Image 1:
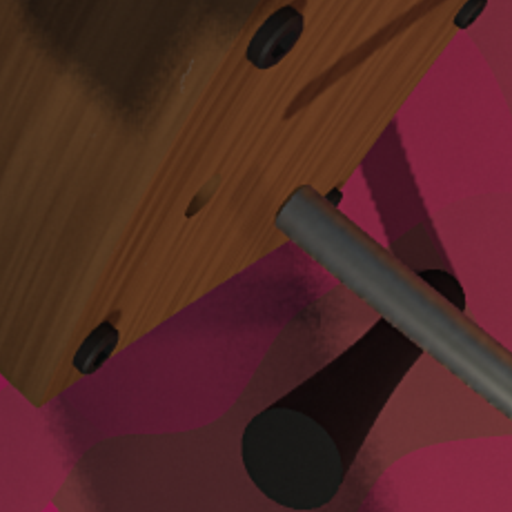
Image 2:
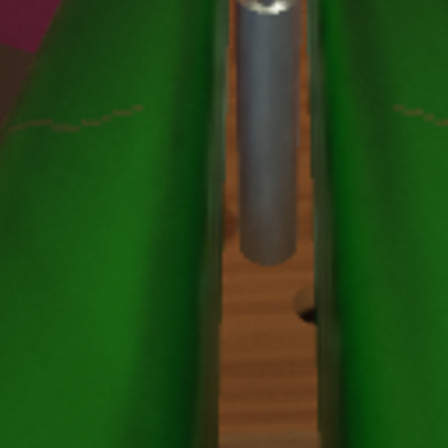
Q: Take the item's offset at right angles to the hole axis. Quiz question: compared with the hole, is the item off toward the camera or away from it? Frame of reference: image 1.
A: Toward it

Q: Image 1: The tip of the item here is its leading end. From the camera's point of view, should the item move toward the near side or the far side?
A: Toward the far side.

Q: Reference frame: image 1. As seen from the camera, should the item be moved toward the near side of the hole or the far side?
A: far

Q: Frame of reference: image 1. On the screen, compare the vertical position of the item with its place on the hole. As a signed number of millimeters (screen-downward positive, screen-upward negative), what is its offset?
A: -4.5 mm

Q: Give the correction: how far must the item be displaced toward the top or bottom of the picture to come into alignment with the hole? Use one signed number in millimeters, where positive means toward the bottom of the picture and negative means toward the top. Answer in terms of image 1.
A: +4.5 mm
